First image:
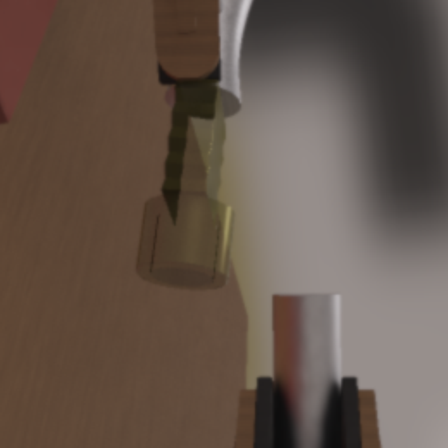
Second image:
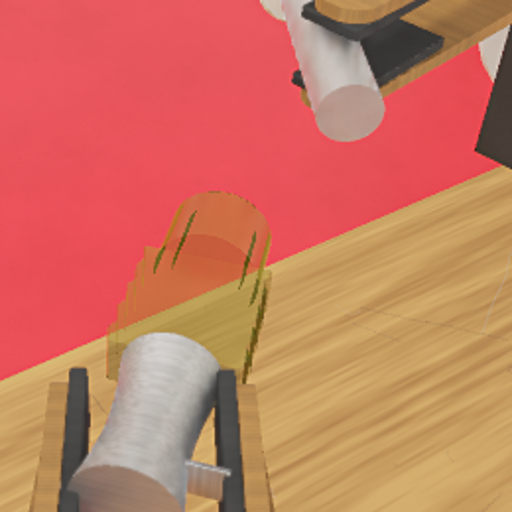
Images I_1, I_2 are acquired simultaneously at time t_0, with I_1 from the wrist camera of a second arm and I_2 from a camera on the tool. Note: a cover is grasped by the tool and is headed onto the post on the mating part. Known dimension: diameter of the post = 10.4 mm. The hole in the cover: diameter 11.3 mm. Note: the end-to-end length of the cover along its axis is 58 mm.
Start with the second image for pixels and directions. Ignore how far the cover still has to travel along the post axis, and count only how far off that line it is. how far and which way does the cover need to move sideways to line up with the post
24 mm right
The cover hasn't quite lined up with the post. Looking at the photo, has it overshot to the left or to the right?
It has overshot to the left.
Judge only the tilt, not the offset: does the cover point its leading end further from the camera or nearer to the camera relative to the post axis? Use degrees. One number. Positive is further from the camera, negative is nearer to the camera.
10
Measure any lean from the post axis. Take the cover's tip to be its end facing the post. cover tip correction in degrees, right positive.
-15
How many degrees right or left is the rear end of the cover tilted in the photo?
15° left.
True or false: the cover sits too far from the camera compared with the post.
True
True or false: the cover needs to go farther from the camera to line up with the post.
False
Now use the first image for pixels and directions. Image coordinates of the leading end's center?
[181, 277]
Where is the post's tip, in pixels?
[306, 294]
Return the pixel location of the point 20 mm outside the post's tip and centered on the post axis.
[305, 165]
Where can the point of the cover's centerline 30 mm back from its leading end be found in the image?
[200, 123]
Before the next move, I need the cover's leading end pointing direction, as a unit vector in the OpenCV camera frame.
[-0.08, 0.94, -0.34]
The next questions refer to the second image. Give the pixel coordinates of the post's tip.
[350, 113]
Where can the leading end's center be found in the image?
[221, 232]
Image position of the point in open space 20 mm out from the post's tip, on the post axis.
[378, 195]
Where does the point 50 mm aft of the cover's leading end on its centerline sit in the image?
[142, 458]
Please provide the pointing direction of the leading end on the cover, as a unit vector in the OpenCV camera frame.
[0.28, -0.52, 0.81]
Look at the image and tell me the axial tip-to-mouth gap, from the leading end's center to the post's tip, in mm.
3 mm
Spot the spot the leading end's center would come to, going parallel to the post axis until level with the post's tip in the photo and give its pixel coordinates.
[219, 222]
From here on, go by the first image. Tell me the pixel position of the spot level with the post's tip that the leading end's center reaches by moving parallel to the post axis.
[181, 292]
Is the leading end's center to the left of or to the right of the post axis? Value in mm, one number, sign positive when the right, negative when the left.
-20
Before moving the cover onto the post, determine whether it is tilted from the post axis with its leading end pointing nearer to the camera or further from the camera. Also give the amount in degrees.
nearer, 17 degrees
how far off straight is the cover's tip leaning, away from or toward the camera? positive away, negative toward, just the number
-17°
